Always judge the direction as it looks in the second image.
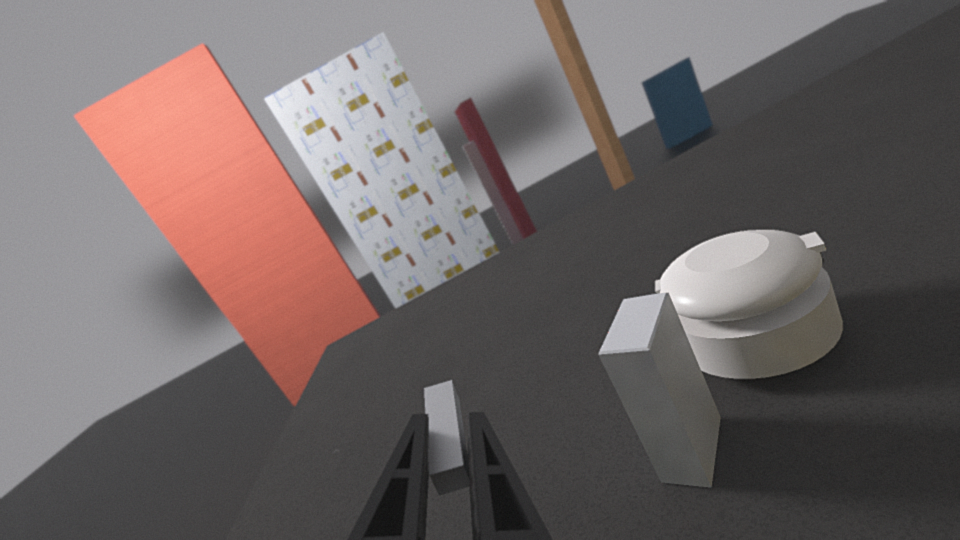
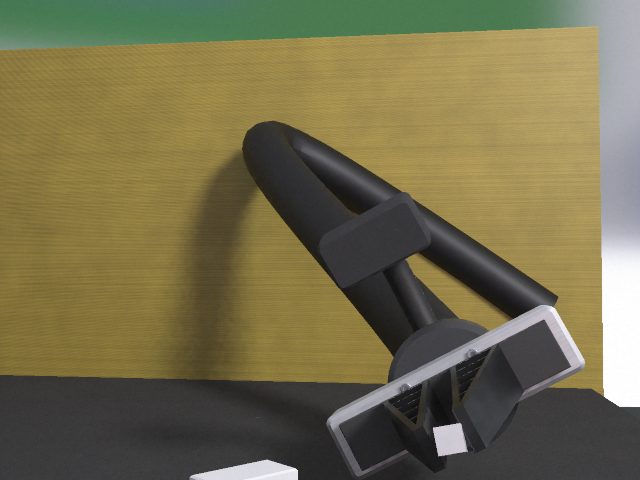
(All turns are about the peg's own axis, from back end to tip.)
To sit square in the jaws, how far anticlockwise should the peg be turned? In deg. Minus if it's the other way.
+16

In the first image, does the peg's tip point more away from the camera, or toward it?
away
